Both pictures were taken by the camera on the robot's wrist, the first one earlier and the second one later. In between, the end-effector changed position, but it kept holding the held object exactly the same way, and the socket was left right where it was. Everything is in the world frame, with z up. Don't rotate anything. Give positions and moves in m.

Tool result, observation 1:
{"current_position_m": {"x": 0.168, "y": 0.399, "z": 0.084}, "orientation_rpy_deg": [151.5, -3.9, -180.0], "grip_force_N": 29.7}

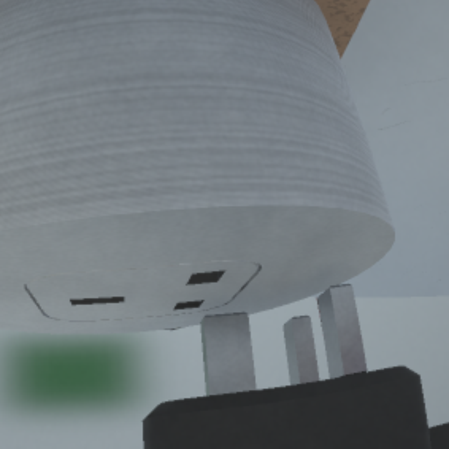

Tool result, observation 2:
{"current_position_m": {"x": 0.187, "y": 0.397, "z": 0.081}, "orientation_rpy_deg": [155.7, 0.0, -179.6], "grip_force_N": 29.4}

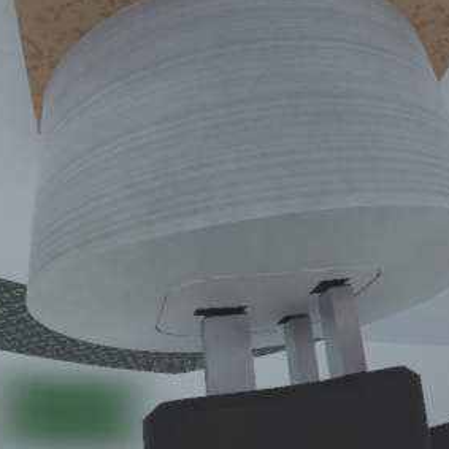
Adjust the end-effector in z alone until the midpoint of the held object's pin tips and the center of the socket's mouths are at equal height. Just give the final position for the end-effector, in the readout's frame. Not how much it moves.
{"x": 0.187, "y": 0.397, "z": 0.080}

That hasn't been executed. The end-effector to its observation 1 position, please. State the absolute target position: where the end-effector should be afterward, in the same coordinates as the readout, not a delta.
{"x": 0.168, "y": 0.399, "z": 0.084}
